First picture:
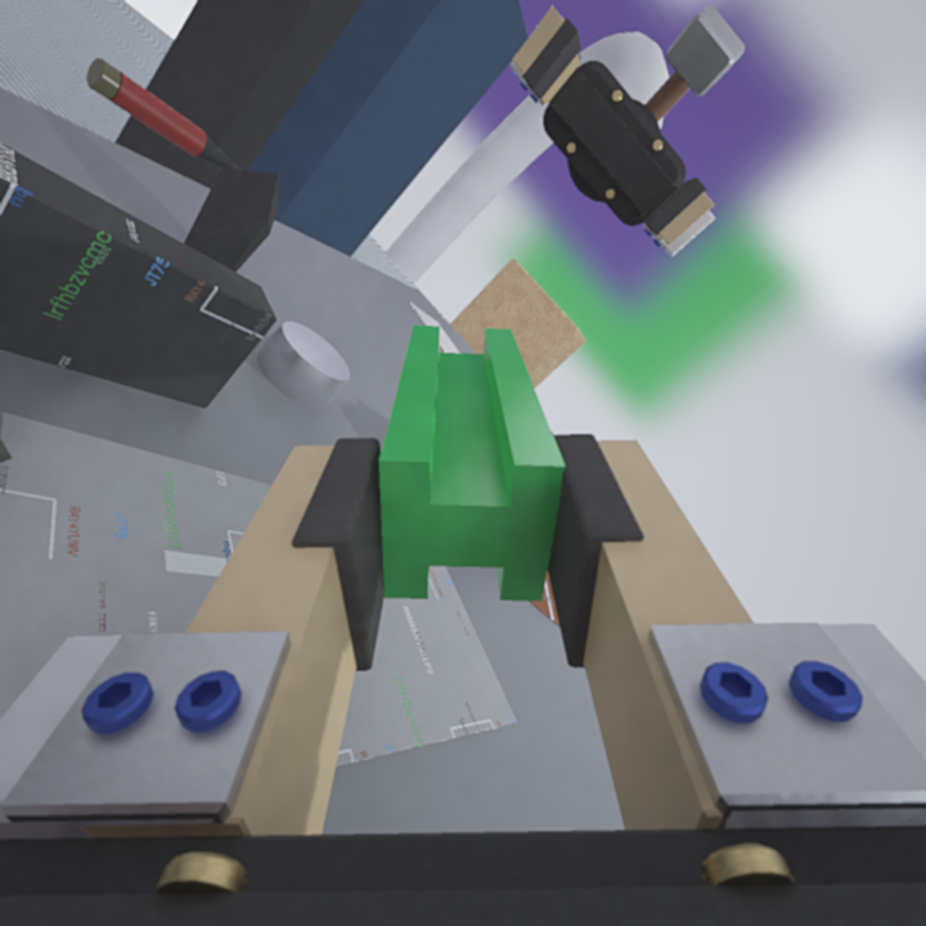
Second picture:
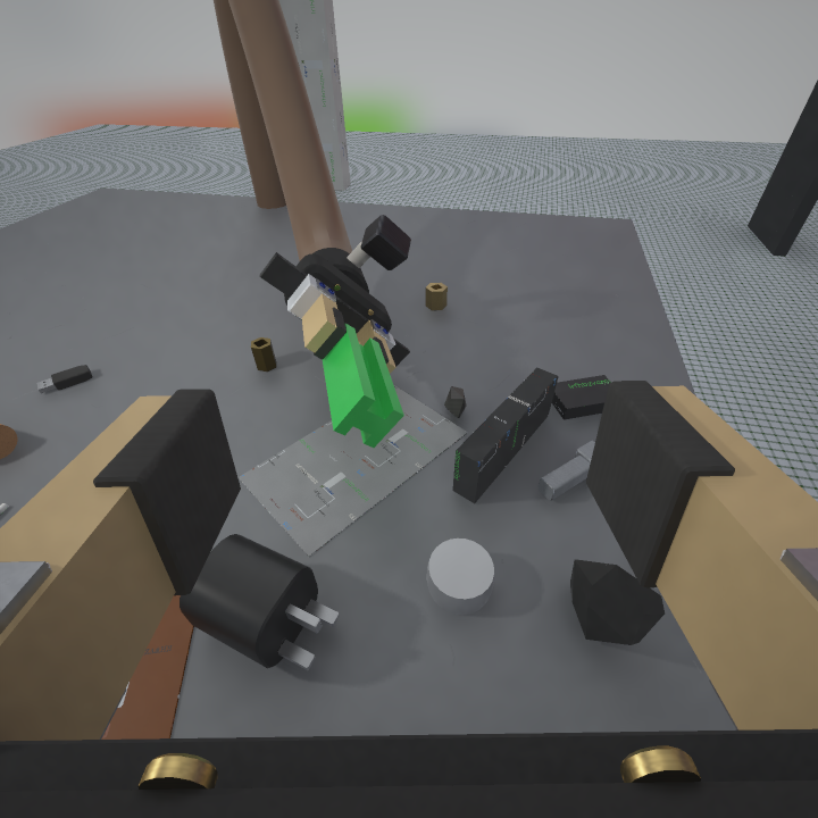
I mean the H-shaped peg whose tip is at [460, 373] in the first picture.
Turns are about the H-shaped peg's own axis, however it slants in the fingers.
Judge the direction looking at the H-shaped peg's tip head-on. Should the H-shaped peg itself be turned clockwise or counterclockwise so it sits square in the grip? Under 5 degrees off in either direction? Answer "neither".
neither
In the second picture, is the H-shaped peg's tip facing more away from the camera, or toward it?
toward
